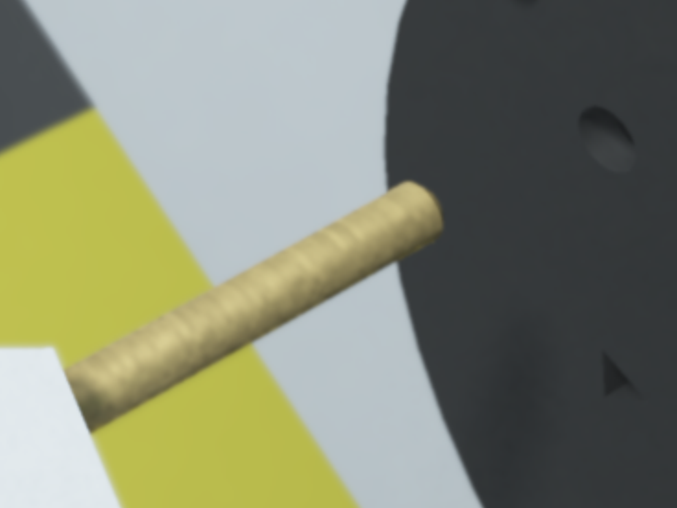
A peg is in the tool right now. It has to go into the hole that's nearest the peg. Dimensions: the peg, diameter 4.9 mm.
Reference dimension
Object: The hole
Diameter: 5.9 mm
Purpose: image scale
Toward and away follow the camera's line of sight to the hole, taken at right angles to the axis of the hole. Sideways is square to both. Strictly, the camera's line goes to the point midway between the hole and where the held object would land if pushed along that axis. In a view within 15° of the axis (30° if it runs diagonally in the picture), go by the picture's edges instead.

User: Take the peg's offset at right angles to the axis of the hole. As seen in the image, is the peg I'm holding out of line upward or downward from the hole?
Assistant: upward
